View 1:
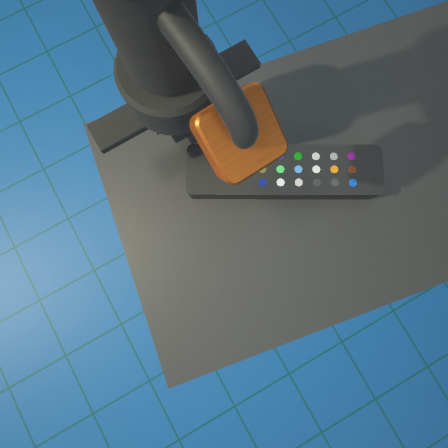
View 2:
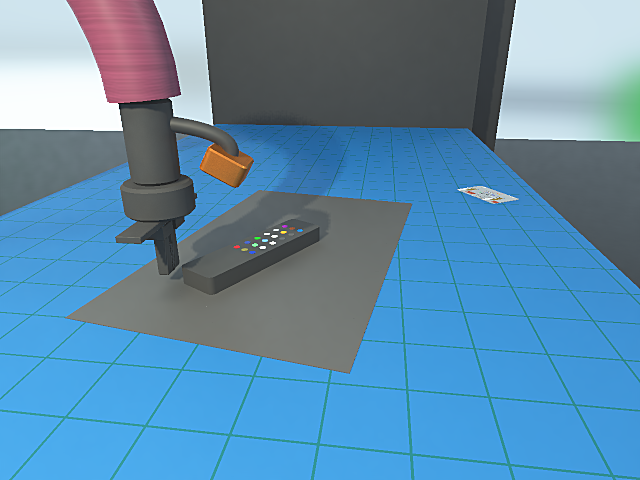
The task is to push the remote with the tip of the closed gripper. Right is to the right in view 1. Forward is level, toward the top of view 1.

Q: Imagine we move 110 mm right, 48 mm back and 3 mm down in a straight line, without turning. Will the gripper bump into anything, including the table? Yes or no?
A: Yes
